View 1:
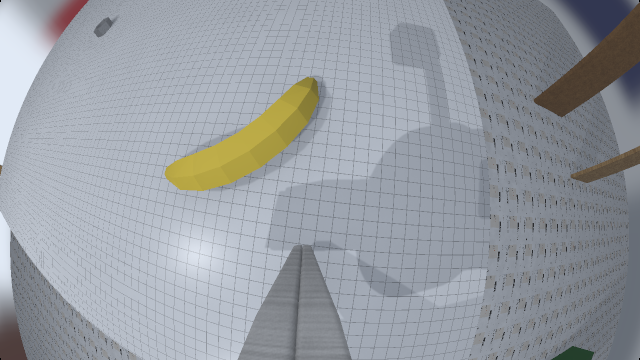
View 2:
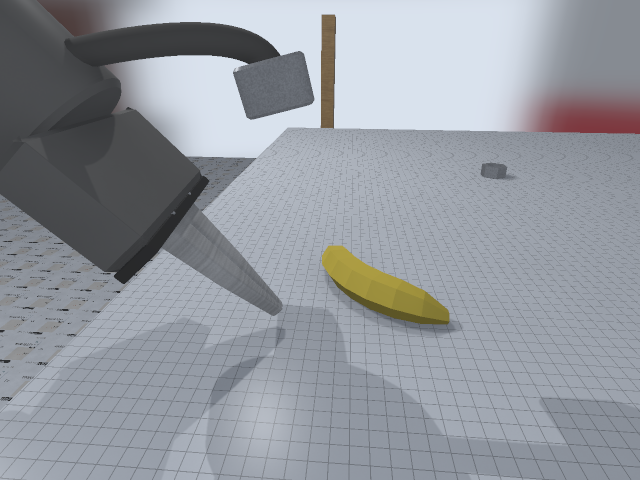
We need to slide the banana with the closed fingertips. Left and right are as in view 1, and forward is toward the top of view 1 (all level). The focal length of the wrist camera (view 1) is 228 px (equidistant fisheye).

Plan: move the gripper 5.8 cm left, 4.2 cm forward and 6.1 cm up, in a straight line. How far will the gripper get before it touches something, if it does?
All the way
